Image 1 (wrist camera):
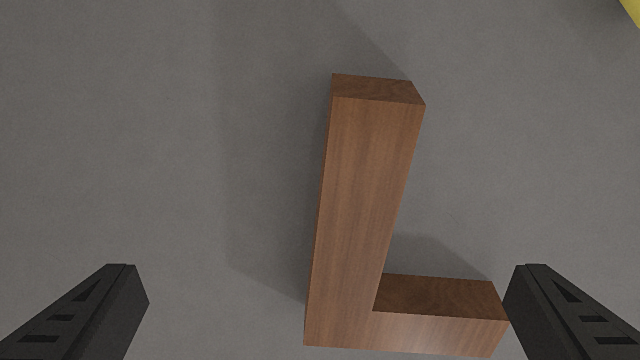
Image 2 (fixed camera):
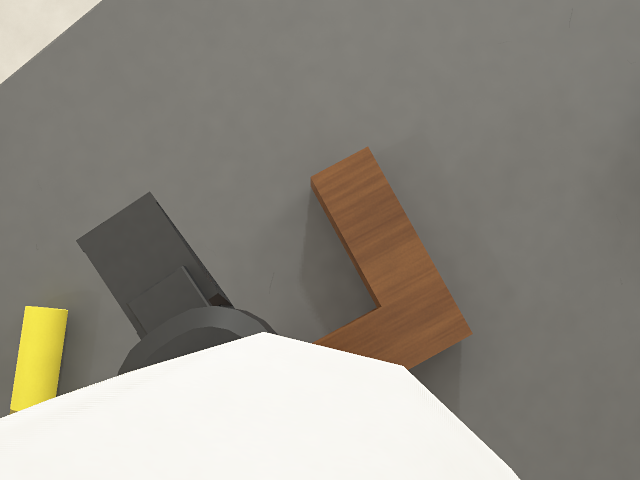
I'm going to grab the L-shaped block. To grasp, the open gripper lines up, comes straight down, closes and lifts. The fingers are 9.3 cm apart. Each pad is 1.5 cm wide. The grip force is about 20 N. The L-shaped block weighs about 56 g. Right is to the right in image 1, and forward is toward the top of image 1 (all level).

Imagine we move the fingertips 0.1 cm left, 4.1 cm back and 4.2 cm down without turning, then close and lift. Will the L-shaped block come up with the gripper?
Yes.
